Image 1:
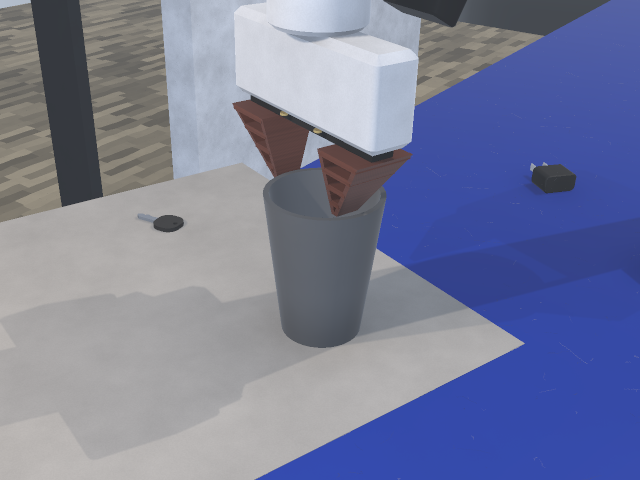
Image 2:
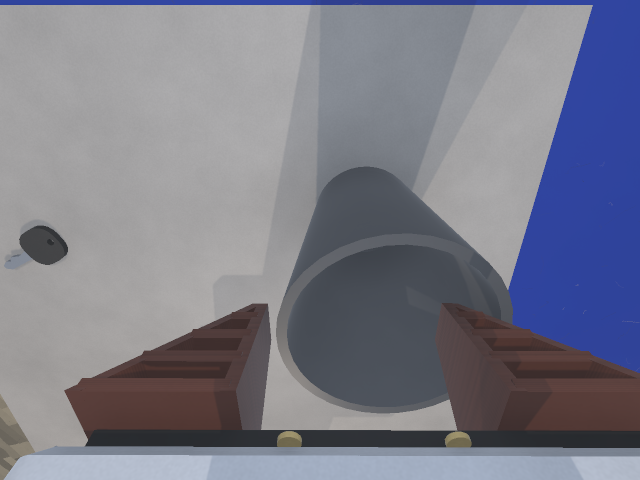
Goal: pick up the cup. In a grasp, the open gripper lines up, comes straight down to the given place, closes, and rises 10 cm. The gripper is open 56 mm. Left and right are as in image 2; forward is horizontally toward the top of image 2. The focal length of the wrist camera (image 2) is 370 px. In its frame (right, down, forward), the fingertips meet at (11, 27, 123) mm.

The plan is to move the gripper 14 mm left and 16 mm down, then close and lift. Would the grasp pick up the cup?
Yes

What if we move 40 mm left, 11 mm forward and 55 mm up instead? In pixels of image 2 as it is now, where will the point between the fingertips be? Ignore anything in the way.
(164, 472)

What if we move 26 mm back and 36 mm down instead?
(345, 312)

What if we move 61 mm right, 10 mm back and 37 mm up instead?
(601, 452)

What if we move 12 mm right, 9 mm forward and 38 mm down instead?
(376, 243)
